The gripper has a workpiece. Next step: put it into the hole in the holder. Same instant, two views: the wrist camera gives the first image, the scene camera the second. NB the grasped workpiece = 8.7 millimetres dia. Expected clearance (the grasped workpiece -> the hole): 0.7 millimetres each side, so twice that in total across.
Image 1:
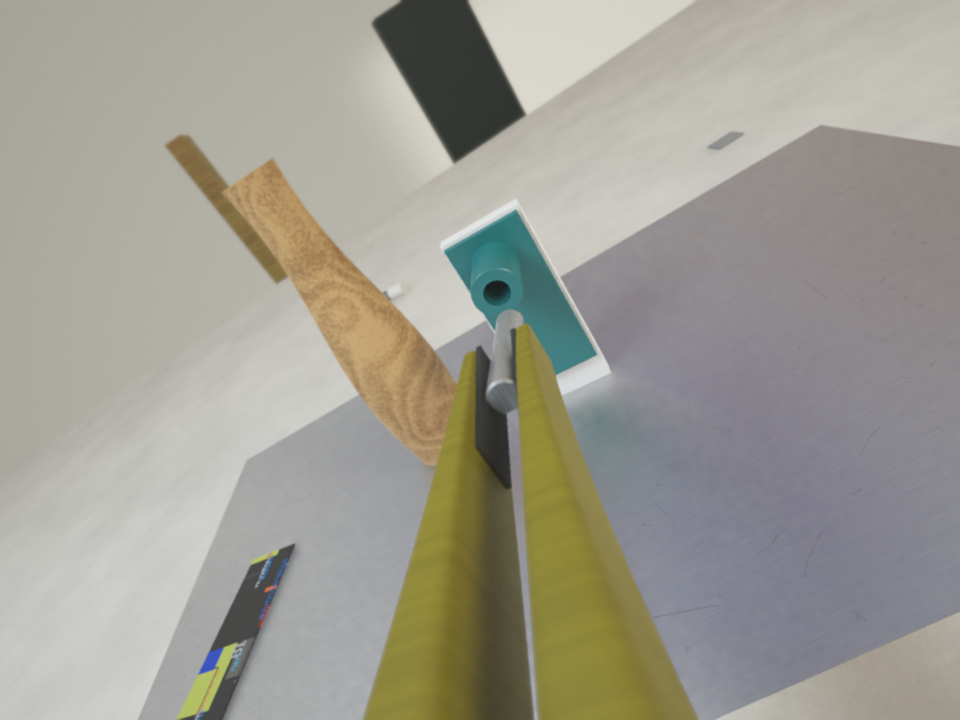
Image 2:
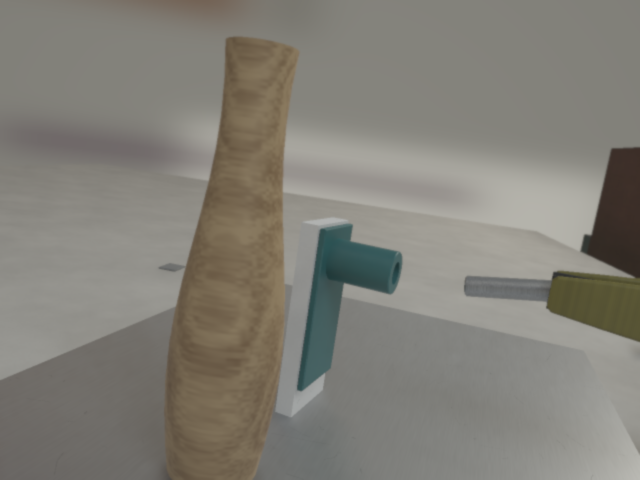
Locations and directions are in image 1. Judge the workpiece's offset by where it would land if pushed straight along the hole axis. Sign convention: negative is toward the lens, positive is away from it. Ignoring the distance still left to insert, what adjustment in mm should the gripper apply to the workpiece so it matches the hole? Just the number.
2
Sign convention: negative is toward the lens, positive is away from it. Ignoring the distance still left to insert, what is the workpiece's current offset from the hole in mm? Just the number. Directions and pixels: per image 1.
-2
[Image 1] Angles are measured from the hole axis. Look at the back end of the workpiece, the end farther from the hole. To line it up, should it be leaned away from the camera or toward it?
Away
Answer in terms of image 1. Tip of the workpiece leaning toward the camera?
No
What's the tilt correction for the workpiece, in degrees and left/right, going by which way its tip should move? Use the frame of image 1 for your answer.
3° left
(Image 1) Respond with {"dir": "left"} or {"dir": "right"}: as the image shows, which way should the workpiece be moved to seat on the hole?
{"dir": "left"}
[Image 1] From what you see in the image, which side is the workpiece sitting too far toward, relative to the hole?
The right
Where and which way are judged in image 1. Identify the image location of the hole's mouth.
(497, 293)
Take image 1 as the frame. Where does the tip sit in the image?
(510, 322)
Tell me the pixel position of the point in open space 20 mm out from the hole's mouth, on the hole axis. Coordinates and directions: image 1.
(498, 317)
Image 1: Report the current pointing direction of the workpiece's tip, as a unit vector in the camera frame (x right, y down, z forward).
[0.07, -0.35, 0.93]
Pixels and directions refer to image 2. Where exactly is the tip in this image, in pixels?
(465, 285)
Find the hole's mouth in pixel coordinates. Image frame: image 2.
(395, 273)
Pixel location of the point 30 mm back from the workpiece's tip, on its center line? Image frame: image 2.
(543, 290)
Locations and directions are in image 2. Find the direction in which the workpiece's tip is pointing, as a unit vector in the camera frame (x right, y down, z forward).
[-0.92, -0.03, 0.39]
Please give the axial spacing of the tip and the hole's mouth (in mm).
29 mm
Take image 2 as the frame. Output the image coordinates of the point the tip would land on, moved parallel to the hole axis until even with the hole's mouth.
(398, 270)
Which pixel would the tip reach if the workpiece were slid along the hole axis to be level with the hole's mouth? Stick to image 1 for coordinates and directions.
(506, 286)
